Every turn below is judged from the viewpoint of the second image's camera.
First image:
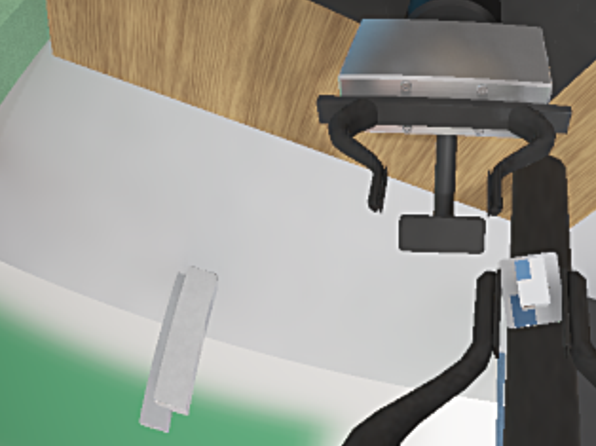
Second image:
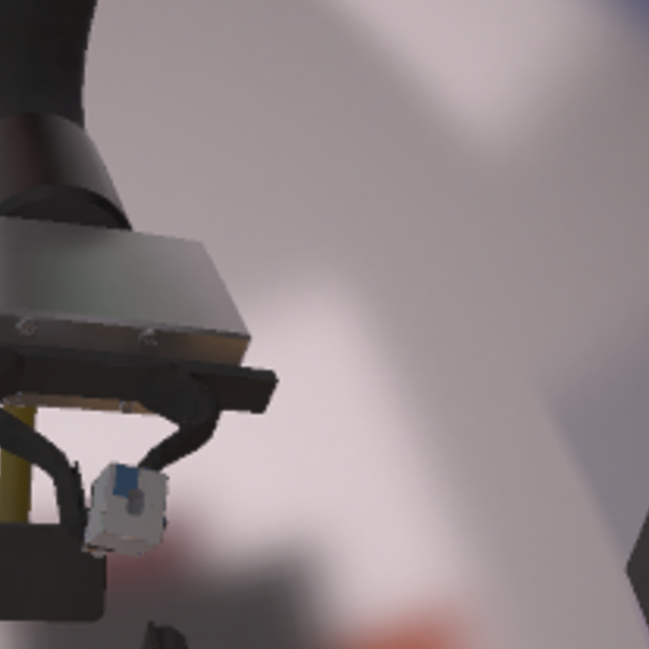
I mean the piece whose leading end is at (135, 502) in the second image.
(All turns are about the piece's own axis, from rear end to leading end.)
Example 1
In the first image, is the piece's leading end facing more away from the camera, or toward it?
Away
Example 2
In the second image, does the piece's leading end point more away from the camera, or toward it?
Toward
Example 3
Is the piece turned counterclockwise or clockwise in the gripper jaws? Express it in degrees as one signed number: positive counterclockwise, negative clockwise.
-8
